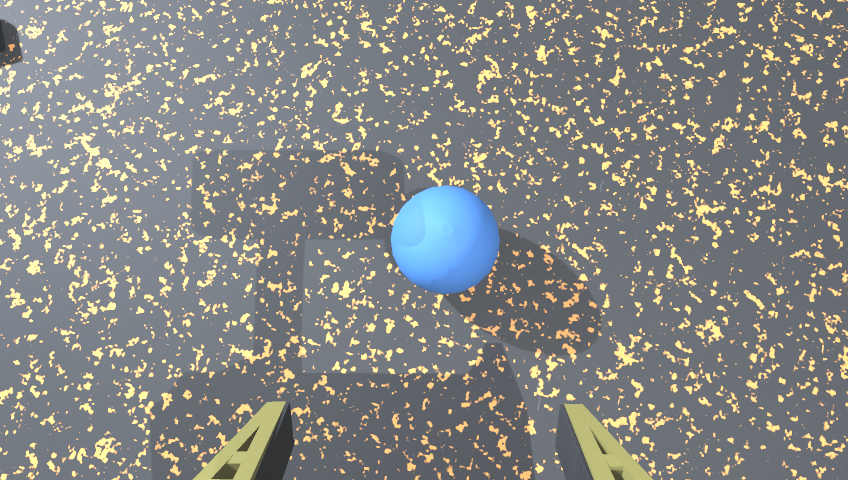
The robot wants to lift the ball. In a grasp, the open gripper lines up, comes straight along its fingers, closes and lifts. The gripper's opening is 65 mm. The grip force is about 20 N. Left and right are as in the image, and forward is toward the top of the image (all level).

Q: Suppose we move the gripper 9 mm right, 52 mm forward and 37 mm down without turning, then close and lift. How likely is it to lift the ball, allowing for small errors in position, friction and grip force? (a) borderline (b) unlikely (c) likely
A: c

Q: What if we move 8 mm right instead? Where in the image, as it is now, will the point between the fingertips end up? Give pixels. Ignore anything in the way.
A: [458, 424]

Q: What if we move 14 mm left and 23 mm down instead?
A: [374, 409]

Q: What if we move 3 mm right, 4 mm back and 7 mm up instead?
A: [436, 447]

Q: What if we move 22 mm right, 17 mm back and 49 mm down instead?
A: [491, 452]
